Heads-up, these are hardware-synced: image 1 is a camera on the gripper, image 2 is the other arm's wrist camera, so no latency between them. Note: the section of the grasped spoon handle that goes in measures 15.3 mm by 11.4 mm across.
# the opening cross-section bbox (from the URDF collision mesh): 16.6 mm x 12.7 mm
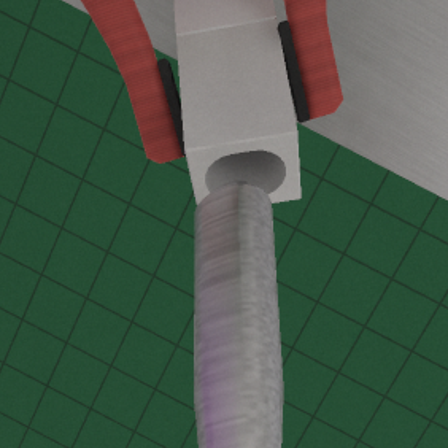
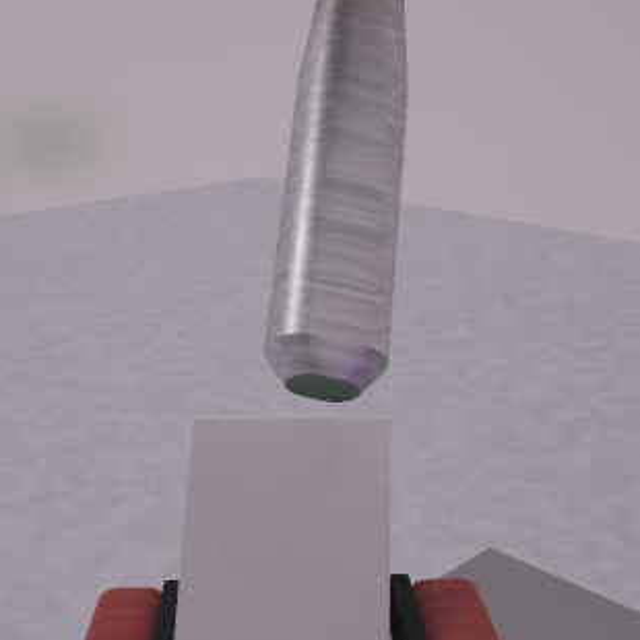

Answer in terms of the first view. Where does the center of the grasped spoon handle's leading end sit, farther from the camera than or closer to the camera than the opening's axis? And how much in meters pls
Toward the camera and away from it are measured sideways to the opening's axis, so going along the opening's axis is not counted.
Closer, 0.002 m

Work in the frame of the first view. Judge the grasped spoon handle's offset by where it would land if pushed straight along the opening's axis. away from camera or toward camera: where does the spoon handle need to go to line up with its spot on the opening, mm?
away from camera, 2 mm

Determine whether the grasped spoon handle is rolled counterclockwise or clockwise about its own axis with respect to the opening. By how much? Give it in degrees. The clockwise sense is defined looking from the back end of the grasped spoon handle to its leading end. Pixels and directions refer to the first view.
Counterclockwise, 21.1 degrees

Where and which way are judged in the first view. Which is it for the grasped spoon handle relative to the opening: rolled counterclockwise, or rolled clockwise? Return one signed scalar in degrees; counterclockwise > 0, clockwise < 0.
21.1

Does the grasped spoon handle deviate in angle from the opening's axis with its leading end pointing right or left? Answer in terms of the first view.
Right

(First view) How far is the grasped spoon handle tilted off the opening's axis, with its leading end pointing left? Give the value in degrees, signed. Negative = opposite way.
-3.5

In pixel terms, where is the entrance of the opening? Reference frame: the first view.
[245, 176]

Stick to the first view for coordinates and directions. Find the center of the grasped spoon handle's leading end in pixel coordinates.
[232, 195]

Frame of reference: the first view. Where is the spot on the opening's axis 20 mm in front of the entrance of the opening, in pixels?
[255, 251]

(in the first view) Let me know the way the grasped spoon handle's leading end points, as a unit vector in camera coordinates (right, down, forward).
[0.00, -0.86, 0.51]

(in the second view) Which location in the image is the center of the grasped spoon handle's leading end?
[322, 388]

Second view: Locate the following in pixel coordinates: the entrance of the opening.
[297, 446]

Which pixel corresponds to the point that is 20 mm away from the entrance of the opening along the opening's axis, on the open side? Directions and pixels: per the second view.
[303, 302]

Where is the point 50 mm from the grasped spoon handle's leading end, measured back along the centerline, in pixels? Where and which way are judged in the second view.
[354, 63]

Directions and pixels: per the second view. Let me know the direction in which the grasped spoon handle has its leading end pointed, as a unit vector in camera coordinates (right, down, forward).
[-0.13, 0.92, -0.37]

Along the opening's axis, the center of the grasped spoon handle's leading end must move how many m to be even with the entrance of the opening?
0.007 m

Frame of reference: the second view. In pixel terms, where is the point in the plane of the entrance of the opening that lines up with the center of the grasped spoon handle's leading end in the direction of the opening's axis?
[320, 440]

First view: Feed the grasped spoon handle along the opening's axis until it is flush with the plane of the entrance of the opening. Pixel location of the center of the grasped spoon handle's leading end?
[229, 171]

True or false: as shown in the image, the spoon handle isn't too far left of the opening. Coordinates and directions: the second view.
True

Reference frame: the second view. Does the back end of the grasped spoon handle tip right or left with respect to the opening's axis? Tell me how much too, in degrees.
Right, 3.5 degrees

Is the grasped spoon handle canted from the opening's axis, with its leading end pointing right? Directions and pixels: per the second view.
No

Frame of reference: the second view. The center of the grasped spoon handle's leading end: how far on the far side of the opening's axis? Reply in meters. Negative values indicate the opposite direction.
-0.002
